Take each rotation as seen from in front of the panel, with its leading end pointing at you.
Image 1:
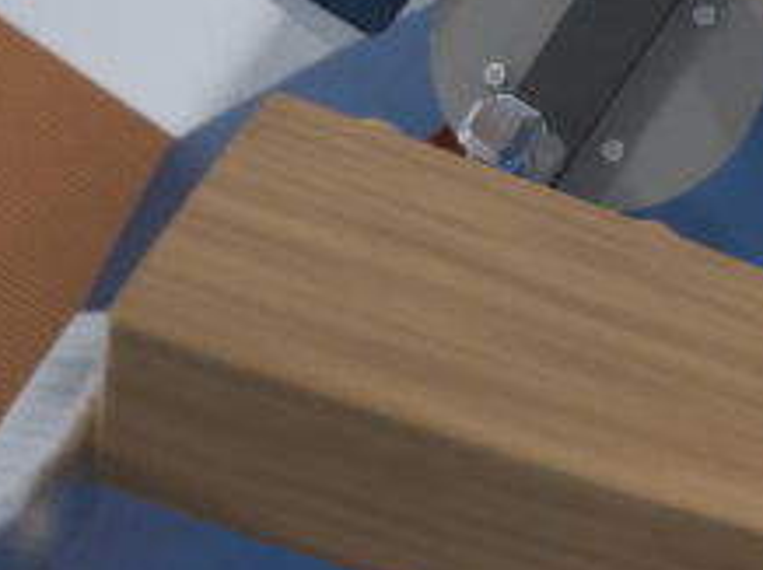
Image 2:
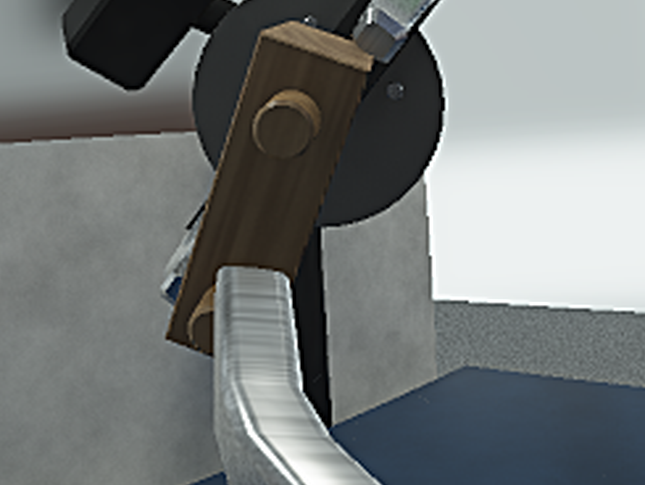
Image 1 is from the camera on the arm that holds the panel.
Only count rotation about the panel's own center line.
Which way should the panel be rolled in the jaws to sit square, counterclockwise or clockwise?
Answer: Clockwise

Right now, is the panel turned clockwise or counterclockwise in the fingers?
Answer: Counterclockwise
